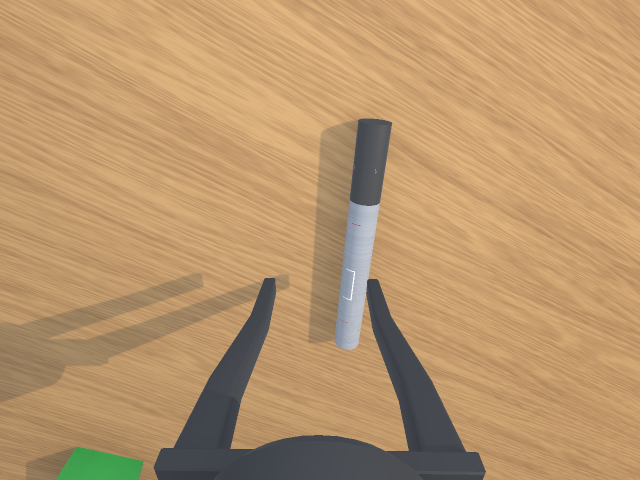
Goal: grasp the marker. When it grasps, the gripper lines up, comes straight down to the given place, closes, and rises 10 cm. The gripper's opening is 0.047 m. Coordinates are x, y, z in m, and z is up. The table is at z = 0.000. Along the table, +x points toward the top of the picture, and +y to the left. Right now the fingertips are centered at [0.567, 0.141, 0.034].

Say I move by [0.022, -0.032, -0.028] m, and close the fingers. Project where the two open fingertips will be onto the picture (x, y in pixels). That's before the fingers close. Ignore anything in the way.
[337, 224] and [421, 225]

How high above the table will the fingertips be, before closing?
0.006 m

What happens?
It's held firmly, and lifts cleanly.
